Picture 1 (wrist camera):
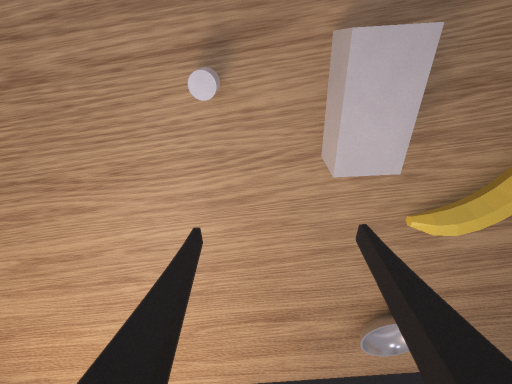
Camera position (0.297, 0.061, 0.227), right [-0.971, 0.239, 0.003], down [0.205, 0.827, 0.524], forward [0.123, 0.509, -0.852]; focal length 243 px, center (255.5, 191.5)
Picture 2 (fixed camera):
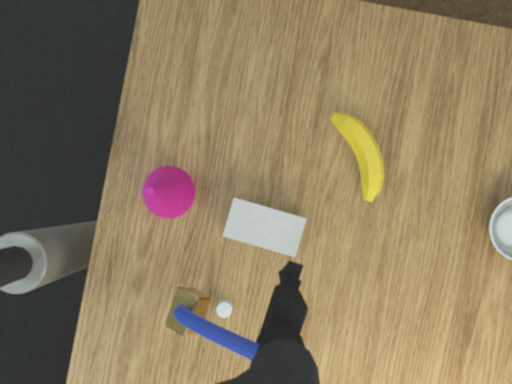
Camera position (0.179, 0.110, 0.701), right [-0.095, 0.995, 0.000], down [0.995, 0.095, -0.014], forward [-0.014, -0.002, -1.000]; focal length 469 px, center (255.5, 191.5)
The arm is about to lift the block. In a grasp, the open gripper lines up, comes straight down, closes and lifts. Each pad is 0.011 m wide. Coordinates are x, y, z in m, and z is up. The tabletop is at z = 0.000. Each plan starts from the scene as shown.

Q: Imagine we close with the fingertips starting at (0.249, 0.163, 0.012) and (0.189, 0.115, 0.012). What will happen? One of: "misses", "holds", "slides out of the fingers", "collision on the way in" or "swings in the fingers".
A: collision on the way in

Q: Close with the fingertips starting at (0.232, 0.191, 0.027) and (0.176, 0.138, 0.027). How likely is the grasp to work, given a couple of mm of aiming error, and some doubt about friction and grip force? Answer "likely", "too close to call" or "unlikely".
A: unlikely

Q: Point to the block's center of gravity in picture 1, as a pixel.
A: (368, 105)

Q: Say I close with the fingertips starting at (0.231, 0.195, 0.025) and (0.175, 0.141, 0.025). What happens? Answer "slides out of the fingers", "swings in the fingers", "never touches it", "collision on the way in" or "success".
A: slides out of the fingers

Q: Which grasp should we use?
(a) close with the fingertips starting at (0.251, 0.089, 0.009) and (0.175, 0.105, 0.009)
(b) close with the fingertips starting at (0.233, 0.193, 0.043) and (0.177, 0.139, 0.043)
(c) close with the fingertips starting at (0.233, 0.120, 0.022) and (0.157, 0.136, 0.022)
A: (a)
